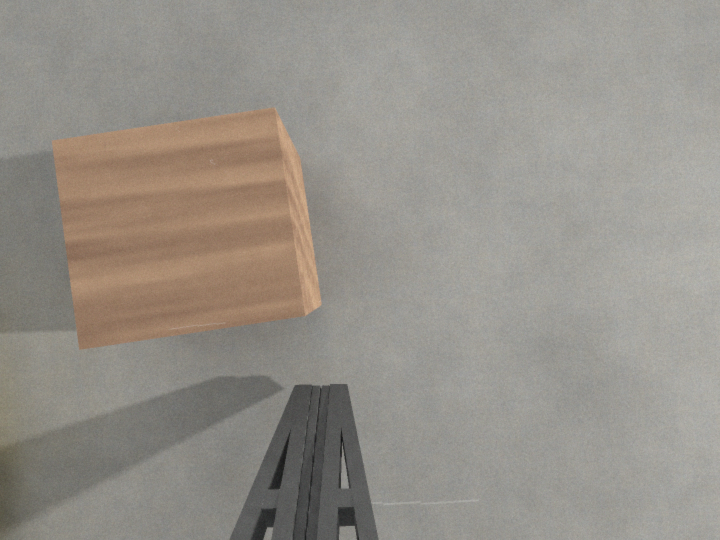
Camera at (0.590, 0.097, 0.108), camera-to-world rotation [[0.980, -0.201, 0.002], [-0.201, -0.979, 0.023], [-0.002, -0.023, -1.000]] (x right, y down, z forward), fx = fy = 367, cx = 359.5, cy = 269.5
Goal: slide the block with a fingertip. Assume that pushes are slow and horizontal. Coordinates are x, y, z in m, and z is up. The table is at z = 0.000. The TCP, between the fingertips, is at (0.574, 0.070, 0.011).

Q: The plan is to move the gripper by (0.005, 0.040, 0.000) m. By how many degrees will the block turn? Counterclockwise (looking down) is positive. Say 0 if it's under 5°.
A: 29

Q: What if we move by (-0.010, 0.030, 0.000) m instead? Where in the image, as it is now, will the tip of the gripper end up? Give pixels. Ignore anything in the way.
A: (259, 285)

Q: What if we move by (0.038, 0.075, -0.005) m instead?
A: (404, 92)
